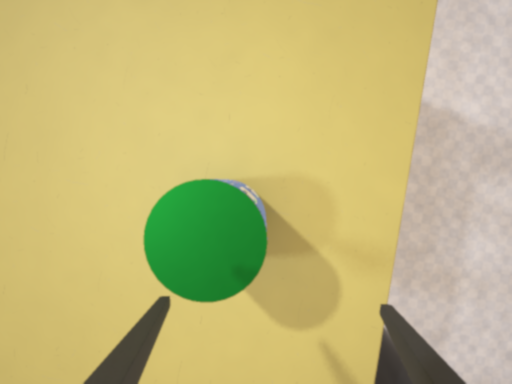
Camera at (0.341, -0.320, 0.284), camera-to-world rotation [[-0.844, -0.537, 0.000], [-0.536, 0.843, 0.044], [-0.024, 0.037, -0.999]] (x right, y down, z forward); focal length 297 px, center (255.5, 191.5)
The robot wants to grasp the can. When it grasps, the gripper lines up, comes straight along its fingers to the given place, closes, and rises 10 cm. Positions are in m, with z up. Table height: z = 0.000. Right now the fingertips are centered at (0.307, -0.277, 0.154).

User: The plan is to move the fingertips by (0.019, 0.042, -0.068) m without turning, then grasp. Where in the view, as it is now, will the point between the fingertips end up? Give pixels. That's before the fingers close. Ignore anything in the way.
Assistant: (212, 298)

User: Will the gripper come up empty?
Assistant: Yes.
